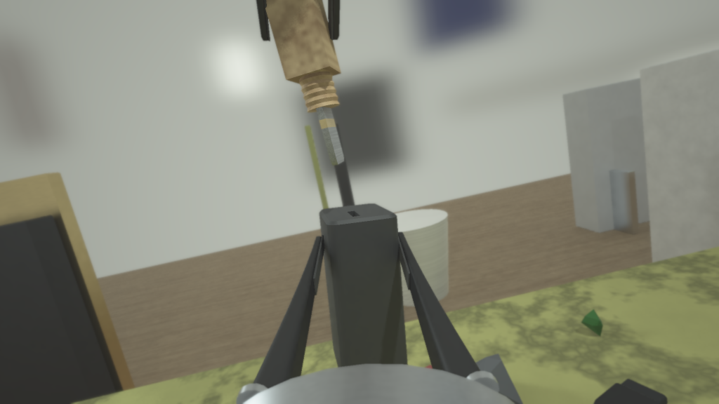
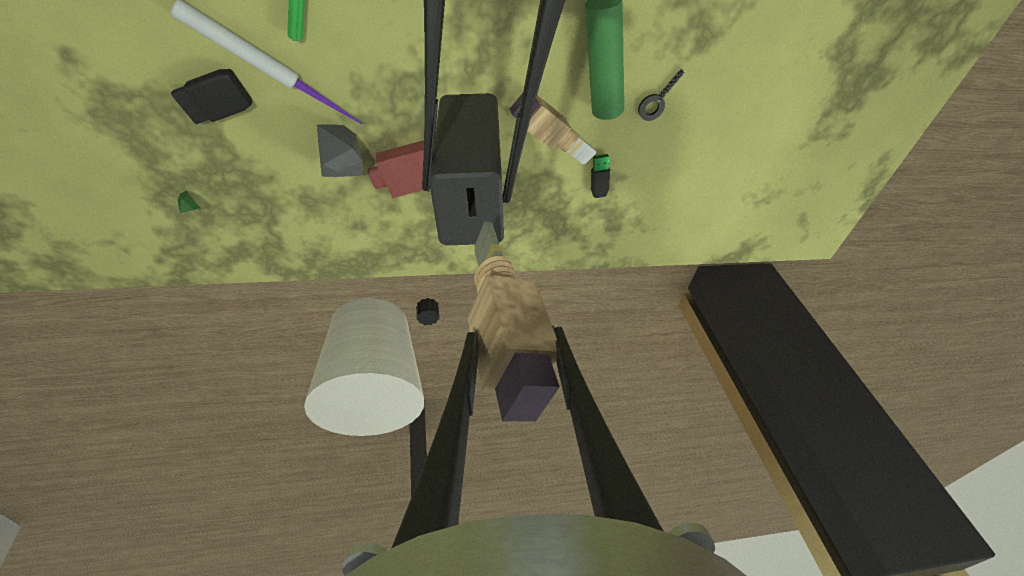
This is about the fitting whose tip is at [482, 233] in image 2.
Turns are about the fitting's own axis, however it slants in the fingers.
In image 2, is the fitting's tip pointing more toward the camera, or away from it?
Away

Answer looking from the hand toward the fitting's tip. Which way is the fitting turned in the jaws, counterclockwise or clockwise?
Clockwise
